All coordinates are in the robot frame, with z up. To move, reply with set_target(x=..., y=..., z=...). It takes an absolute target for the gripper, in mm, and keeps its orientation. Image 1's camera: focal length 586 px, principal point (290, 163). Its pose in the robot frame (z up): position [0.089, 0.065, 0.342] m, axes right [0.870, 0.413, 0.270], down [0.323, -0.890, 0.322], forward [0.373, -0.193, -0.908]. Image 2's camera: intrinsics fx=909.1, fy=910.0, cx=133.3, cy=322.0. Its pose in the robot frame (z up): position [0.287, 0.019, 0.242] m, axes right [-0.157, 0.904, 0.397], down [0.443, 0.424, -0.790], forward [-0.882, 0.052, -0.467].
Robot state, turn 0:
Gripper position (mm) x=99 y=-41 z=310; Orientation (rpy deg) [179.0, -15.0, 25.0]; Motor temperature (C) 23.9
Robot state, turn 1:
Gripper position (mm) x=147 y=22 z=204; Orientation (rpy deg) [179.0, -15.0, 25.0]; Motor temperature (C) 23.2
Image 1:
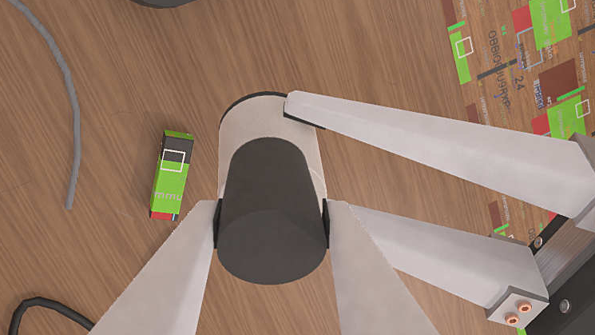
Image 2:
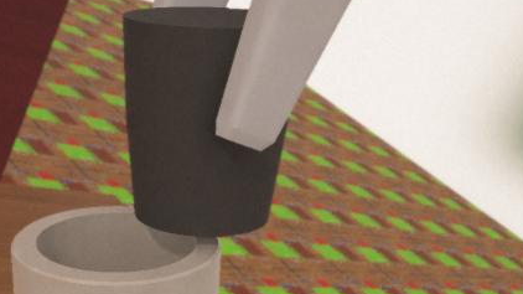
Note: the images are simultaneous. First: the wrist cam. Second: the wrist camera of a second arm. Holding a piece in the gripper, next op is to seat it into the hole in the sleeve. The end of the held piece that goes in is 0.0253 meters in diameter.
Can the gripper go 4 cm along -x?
set_target(x=107, y=22, z=204)
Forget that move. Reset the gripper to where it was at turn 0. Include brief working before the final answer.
Now at x=147 y=22 z=204
Move by x=-48 y=-63 z=106
x: 147 - 48 = 99
y: 22 - 63 = -41
z: 204 + 106 = 310
So: set_target(x=99, y=-41, z=310)
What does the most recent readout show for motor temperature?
23.2 C
